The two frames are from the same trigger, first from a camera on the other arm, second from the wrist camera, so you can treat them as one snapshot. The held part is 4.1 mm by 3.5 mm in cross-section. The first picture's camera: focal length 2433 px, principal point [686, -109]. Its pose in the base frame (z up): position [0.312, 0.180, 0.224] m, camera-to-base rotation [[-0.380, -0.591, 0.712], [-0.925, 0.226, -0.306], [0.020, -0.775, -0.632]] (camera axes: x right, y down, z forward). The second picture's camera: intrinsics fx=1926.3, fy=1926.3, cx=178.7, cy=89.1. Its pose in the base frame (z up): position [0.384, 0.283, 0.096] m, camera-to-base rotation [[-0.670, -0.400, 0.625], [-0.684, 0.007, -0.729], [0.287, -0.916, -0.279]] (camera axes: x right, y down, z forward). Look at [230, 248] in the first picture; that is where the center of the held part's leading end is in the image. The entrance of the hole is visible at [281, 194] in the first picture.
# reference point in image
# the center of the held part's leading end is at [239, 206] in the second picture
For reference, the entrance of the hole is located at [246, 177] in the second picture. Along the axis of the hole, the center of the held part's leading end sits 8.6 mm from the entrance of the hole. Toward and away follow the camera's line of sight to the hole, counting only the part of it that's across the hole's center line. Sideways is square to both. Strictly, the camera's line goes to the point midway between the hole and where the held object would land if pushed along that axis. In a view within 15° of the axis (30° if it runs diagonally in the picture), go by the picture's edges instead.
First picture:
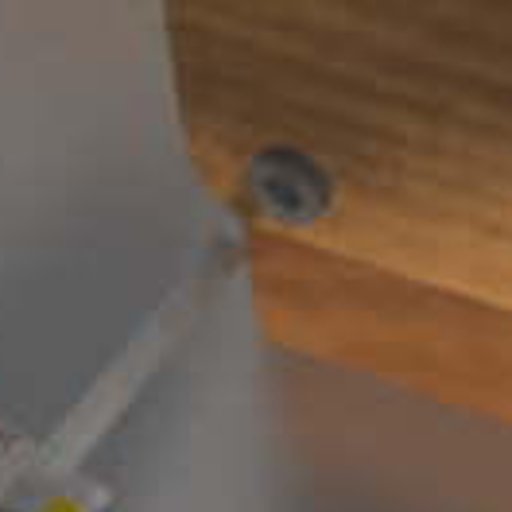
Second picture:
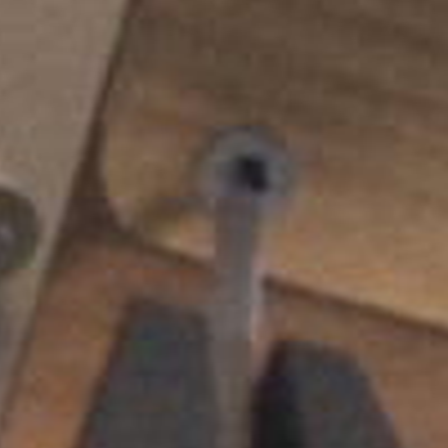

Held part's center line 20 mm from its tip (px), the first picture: [112, 391]
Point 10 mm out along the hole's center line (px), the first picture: [232, 261]
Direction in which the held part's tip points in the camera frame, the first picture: [0.42, -0.57, 0.71]
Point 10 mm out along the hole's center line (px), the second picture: [250, 216]
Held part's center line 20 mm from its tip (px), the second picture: [234, 294]
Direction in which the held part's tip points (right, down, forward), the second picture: [0.05, -0.28, 0.96]
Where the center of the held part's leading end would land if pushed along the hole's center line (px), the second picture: [236, 174]
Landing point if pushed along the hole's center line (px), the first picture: [273, 191]

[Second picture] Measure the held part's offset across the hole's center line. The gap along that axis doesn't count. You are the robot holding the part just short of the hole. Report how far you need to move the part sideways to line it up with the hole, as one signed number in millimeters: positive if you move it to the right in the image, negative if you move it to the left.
+0.9 mm

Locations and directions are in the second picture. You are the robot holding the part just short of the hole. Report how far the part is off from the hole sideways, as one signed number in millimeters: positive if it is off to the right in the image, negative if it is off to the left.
-0.9 mm

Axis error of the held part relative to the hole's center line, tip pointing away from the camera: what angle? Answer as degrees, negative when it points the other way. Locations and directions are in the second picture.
1

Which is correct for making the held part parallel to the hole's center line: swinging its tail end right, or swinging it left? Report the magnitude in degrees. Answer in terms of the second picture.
3 deg right

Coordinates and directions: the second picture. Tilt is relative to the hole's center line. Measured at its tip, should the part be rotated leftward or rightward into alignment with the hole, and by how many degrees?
Leftward, 3°
